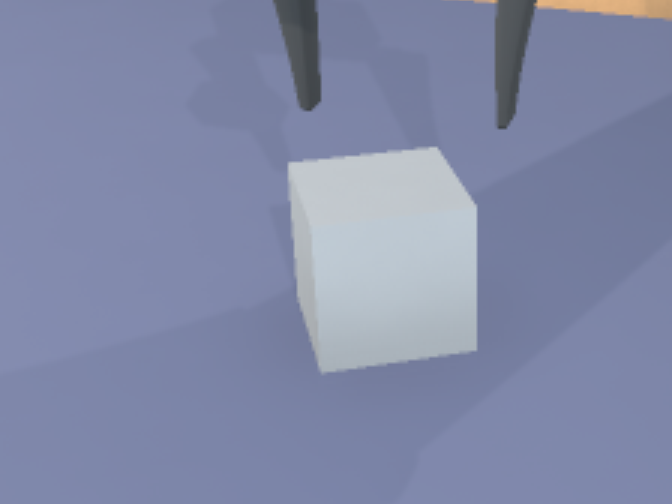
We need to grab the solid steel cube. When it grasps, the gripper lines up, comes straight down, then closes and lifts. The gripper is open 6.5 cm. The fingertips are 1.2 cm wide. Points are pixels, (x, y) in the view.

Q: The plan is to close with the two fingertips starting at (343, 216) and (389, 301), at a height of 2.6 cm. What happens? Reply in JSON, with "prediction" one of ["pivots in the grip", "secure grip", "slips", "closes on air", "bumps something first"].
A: {"prediction": "secure grip"}
